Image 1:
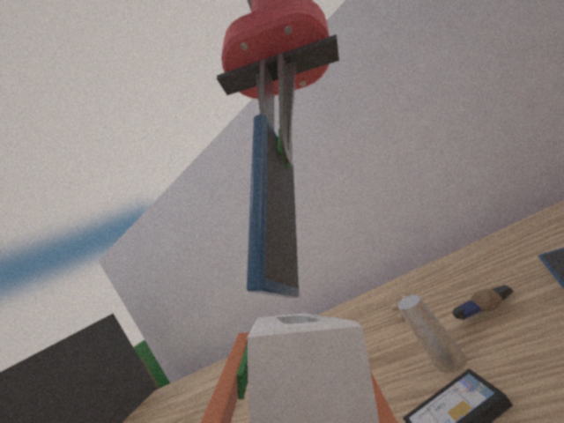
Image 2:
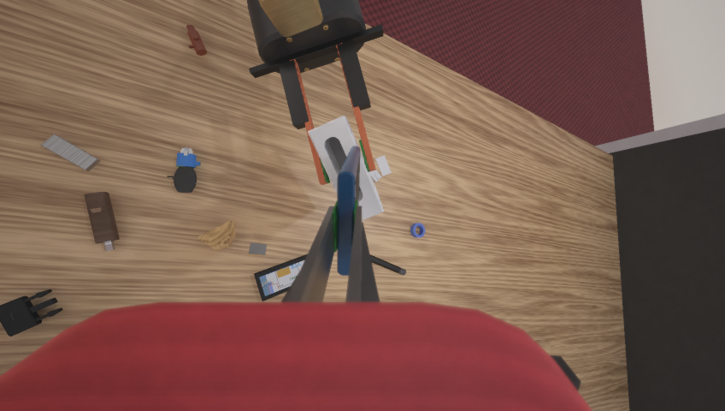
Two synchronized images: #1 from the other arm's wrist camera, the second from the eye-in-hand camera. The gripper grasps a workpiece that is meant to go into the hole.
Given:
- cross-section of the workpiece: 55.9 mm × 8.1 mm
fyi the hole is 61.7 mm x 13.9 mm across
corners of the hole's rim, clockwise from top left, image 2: (322,141), (336,134), (365,198), (351,204)
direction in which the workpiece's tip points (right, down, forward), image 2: [0.00, -0.33, 0.94]
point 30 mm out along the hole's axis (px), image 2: (342,177)

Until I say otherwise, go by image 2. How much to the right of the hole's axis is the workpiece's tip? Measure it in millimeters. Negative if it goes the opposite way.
9
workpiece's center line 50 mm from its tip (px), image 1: (276,206)
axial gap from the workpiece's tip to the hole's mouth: 11 mm
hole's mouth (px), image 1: (294,318)
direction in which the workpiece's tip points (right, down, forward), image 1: [0.02, 0.92, -0.39]

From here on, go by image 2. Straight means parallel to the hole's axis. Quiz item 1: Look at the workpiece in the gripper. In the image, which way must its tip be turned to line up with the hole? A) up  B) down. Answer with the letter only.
B

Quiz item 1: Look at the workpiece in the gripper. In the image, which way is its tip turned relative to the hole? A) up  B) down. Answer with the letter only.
A
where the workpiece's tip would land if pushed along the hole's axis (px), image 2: (354,176)

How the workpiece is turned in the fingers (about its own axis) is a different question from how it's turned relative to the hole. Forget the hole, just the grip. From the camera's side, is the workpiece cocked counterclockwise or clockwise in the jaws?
clockwise

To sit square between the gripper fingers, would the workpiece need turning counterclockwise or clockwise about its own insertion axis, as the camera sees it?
Counterclockwise

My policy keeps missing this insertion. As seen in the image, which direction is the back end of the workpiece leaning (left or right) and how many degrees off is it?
Left, 2 degrees

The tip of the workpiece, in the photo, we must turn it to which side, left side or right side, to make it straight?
left
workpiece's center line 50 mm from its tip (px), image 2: (351,198)

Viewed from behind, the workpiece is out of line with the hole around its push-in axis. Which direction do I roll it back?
Counterclockwise
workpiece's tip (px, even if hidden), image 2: (354,179)
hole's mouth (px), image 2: (344,171)
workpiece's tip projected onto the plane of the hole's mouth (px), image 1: (279,318)
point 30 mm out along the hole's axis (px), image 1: (288,254)

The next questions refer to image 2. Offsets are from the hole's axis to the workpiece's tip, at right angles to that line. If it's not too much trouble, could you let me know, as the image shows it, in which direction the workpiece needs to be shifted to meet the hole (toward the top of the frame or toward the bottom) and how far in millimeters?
Toward the top of the frame, 5 mm

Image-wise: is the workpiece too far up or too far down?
Too far down
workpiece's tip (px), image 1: (277,295)

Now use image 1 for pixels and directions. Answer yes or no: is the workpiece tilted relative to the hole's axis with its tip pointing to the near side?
yes

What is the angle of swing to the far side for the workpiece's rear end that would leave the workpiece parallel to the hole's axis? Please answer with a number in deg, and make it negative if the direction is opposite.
-2
